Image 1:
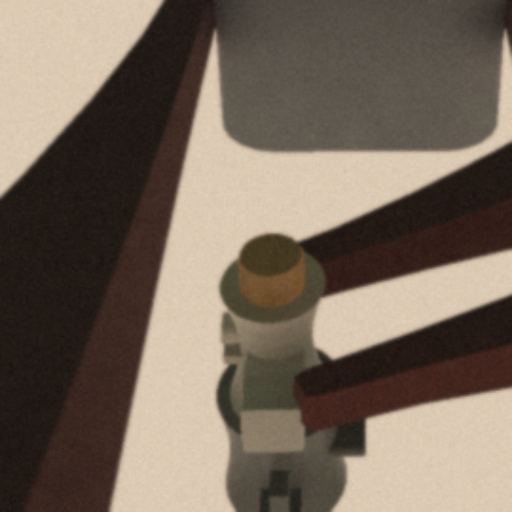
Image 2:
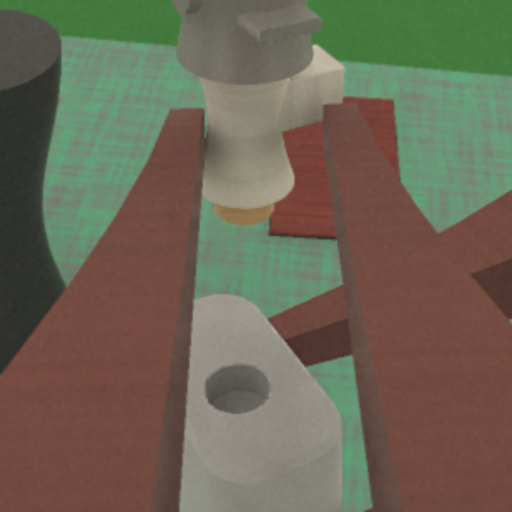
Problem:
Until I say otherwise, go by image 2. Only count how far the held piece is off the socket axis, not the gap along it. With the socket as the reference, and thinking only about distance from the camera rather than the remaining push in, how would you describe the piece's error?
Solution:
Further from the camera than the target
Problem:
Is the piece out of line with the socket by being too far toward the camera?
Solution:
No
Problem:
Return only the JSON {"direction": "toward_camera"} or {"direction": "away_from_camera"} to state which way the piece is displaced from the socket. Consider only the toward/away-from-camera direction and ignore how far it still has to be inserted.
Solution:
{"direction": "away_from_camera"}
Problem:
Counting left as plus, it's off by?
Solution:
-2 mm
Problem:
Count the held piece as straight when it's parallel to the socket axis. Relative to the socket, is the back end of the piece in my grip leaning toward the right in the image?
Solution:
Yes
